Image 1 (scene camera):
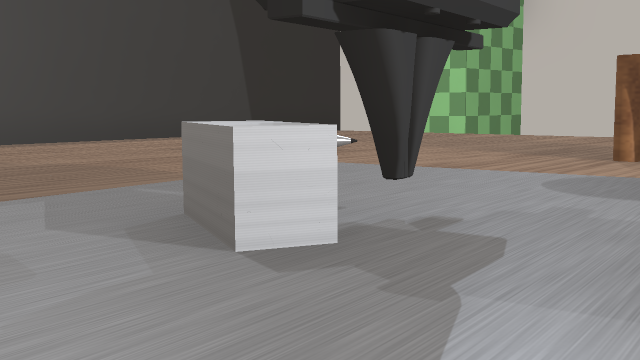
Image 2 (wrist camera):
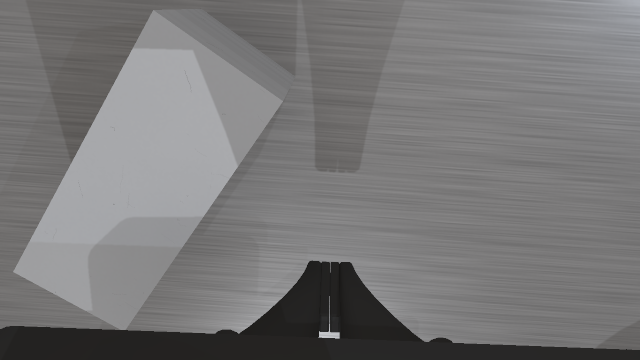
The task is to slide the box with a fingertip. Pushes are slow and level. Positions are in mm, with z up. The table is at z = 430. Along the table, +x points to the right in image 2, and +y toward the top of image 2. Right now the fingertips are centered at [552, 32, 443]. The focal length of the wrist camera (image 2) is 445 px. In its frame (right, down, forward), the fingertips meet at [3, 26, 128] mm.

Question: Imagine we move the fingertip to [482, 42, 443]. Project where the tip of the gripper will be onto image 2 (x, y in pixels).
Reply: [82, 236]

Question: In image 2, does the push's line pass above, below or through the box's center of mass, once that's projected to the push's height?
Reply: Below it

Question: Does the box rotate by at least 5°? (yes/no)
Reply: yes
